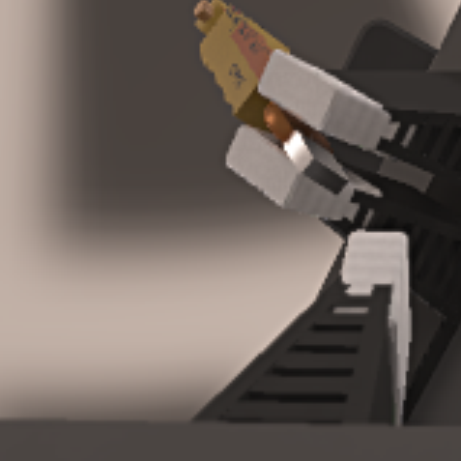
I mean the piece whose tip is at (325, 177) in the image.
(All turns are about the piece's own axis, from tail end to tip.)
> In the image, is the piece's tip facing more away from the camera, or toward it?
Toward
